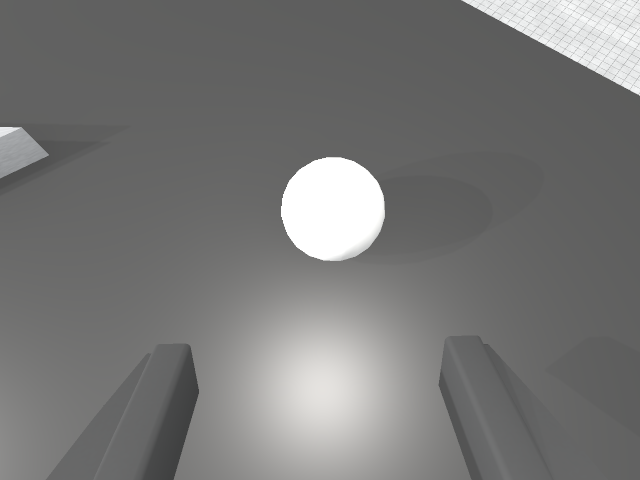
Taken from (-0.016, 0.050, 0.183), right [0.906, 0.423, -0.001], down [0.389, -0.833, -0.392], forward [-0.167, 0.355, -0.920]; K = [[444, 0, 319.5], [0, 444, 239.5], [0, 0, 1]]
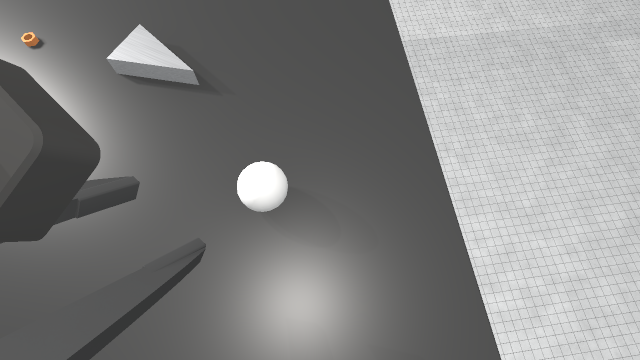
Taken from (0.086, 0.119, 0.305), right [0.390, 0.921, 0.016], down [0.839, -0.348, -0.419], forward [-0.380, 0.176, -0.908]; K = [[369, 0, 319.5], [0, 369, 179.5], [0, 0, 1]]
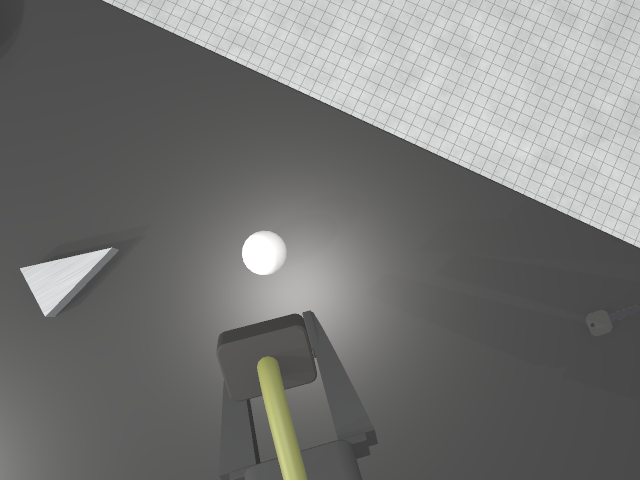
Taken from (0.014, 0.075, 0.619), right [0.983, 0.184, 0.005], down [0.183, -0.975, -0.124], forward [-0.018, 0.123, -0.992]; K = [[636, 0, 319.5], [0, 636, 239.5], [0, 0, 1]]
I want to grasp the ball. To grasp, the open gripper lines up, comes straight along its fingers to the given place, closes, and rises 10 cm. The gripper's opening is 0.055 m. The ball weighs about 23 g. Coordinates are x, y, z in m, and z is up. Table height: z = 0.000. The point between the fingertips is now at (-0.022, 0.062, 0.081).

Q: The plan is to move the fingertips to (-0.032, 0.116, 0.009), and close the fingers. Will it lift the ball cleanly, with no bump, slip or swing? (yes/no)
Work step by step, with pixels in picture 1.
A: Open fingertips: (285, 258) and (416, 255)
Their height above the table: 0.009 m
Way in: clear.
The fingers overlap it by 0.011 m from their tips.
They only catch its edge, so the first finger pushes it aside.
Answer: no

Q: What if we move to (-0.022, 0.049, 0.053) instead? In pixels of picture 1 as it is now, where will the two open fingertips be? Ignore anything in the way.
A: (197, 426) and (399, 420)

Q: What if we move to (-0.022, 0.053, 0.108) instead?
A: (124, 396) and (466, 386)

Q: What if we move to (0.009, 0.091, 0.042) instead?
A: (360, 340) and (533, 335)

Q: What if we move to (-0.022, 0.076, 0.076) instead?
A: (231, 314) and (455, 308)

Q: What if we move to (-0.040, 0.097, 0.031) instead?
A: (238, 272) and (390, 268)

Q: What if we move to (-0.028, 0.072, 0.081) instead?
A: (194, 315) and (428, 309)

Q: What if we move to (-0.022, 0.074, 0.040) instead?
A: (248, 349) and (421, 345)
